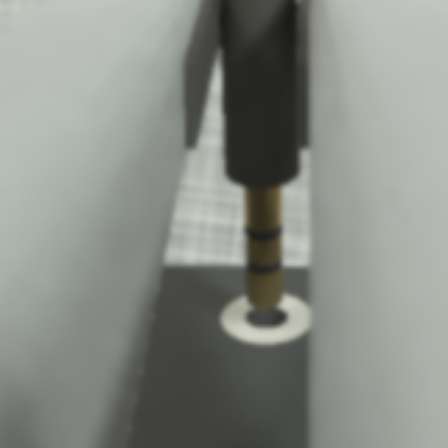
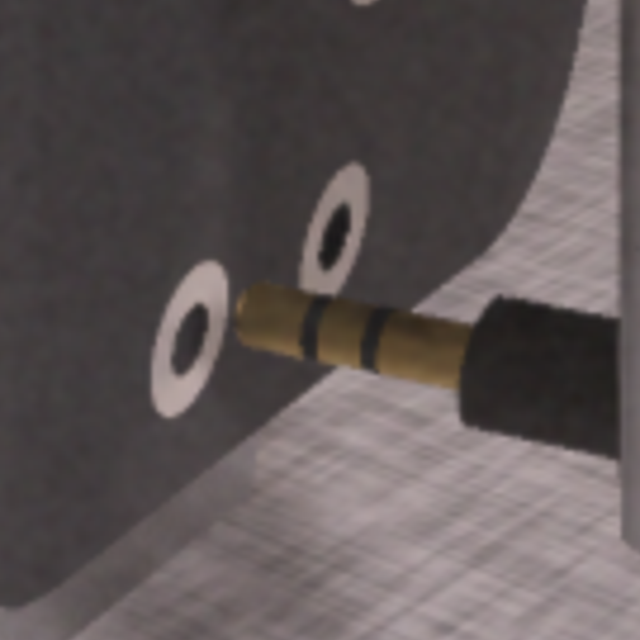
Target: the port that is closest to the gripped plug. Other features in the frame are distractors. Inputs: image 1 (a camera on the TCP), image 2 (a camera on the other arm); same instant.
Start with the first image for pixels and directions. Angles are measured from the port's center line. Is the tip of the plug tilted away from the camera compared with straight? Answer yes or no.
yes
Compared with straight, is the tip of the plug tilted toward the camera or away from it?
The tip is tilted 4° away from the camera.
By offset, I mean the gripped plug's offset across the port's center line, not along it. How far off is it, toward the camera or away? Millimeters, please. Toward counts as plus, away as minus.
+2.5 mm
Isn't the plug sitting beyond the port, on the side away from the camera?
No
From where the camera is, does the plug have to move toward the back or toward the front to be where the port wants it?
back
